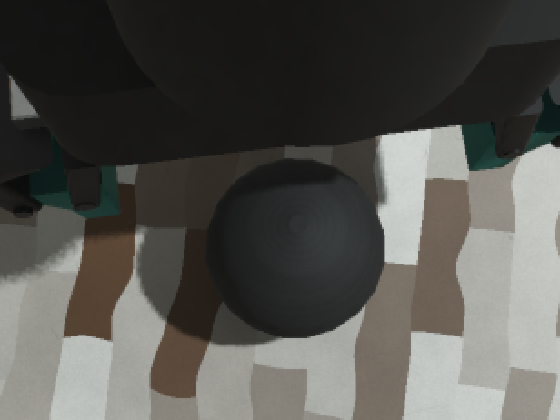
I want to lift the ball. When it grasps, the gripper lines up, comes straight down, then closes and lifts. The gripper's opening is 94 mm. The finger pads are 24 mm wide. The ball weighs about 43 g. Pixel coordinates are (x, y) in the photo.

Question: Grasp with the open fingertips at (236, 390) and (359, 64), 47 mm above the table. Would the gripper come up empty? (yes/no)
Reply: yes
